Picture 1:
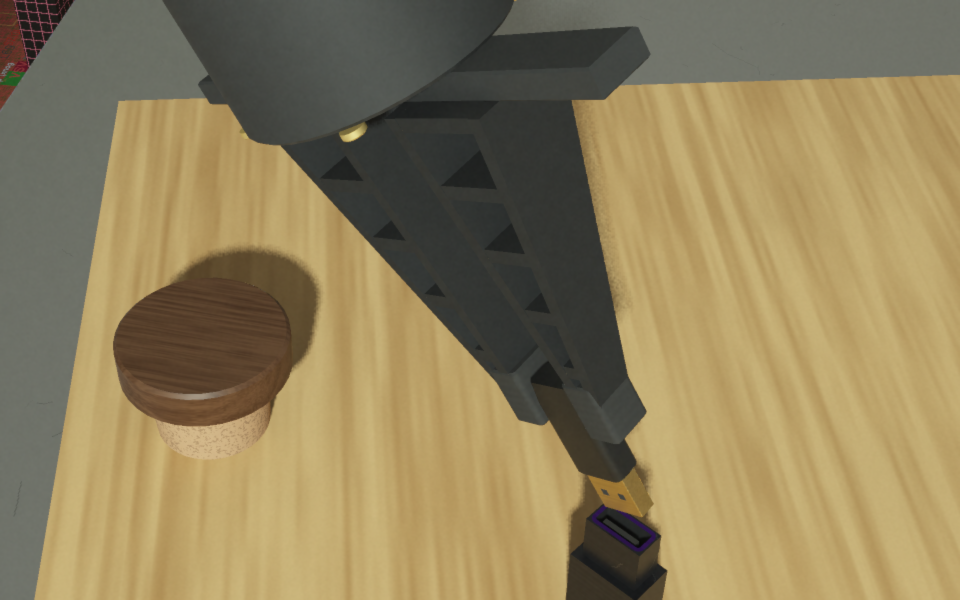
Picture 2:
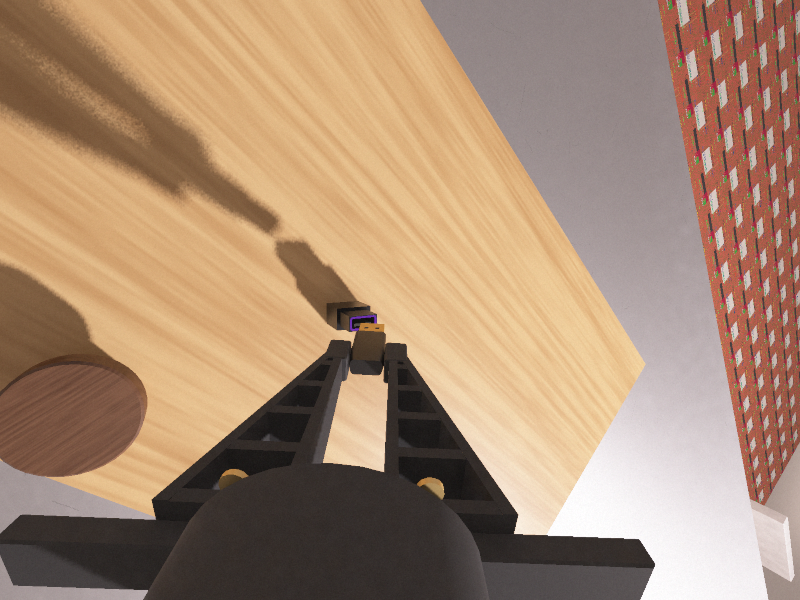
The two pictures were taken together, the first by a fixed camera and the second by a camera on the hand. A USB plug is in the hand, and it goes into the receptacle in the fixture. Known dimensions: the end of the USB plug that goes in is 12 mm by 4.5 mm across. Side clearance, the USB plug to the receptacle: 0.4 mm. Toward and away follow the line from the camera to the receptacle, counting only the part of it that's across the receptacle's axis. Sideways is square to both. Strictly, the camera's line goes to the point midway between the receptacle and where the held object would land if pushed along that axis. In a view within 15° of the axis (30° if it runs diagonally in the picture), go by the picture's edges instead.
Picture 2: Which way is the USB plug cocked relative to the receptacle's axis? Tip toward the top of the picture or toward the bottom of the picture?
up
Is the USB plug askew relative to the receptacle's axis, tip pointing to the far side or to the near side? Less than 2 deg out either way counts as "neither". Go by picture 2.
far side
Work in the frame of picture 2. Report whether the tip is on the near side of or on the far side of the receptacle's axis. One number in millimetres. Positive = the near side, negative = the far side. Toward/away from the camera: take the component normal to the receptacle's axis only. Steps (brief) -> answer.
Picture 2: tip at (372, 327), receptacle at (363, 322)
Picture 1: tip at (629, 505), receptacle at (623, 527)
Let g be the gap along the axis, d the offset away from picture 2's camera, and s the offset downward in picture 2
s ≈ -0.1 mm
In picture 2 it looks 5.0 mm out along the axis: 0.44 g + 0.9 d = 5.0
In picture 1 it looks 4.9 mm out along the axis: 0.63 g - 0.69 d - 0.35 s = 4.9
Solving: g = 9.0 mm, d = 1.2 mm
So: -1.2
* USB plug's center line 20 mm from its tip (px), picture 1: (593, 441)
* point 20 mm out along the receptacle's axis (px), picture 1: (631, 469)
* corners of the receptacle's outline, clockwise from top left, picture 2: (351, 319), (374, 316), (374, 326), (351, 329)
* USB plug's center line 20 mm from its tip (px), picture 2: (369, 345)
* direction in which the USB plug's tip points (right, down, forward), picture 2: [-0.01, -0.34, 0.94]
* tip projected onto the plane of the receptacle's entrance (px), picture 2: (365, 323)
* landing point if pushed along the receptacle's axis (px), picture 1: (625, 531)
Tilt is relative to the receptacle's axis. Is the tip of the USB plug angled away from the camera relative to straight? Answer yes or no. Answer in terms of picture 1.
no
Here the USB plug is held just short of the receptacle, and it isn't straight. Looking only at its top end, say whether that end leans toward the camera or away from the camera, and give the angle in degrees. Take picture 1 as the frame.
Away from the camera, 6°
